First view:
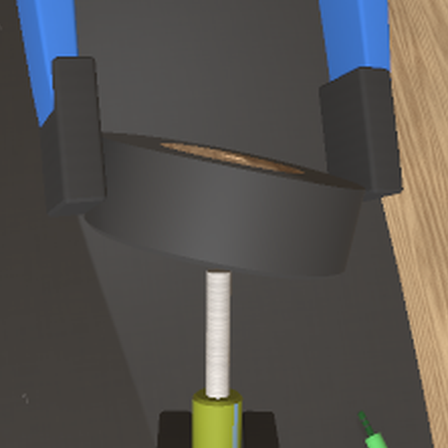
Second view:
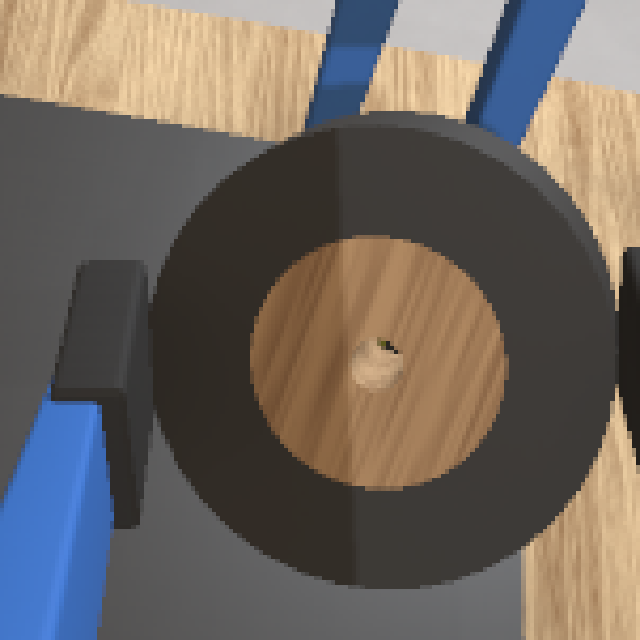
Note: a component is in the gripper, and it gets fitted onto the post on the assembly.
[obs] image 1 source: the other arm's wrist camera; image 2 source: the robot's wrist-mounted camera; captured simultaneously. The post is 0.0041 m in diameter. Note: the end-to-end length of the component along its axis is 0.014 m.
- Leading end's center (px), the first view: (214, 242)
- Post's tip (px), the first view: (218, 271)
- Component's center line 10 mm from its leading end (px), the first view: (227, 179)
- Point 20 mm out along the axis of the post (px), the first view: (219, 152)
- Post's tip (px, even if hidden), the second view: (352, 395)
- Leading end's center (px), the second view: (398, 329)
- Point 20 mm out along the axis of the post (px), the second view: (355, 473)
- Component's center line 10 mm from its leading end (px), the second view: (382, 355)
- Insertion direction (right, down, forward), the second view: [0.01, -0.33, 0.94]
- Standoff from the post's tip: 0.65 cm
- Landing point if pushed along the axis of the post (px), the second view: (395, 309)
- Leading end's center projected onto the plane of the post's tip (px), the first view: (214, 283)

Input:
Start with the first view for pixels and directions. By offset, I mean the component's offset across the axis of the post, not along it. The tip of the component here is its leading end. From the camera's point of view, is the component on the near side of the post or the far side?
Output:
The near side.

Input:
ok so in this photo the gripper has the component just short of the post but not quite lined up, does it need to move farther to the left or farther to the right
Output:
farther to the right

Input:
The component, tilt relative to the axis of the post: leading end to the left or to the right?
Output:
Left

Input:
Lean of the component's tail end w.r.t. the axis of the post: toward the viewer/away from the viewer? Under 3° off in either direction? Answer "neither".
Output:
neither

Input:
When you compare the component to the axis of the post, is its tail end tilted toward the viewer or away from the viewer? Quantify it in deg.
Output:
0.4° toward

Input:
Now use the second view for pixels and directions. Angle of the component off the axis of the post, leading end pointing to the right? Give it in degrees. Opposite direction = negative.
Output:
9.7

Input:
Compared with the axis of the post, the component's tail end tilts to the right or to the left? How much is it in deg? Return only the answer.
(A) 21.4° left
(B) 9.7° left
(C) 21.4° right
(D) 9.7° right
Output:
B
